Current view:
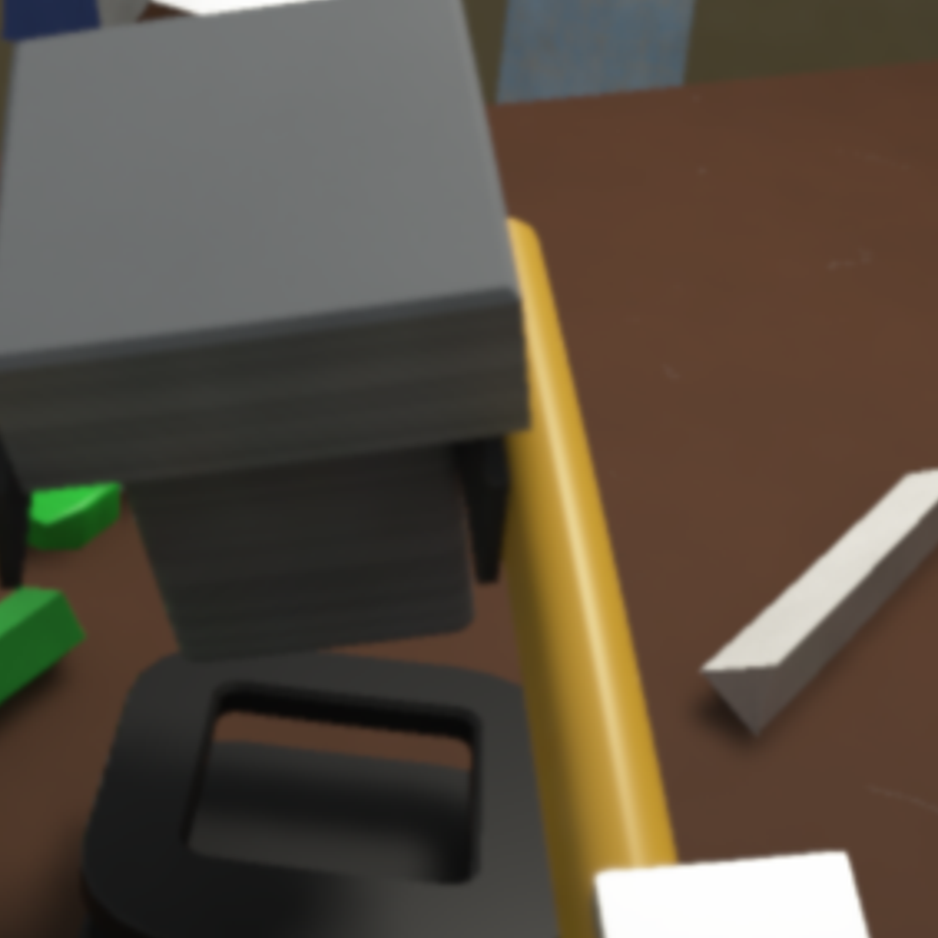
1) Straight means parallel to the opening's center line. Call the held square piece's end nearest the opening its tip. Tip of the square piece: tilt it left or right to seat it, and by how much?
Left by 11°
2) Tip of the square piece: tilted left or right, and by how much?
Right by 11°
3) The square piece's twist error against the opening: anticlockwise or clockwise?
The twist error is anticlockwise.
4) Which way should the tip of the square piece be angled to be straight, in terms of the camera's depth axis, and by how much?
Toward the camera, 23°
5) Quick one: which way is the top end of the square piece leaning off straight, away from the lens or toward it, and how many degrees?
Toward the lens, 23°
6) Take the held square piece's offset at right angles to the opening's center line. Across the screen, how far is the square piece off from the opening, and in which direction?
6 mm to the left
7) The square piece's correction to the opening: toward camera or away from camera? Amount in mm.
Toward camera, 4 mm.
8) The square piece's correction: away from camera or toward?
Toward the camera.
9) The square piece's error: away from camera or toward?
Away from the camera.
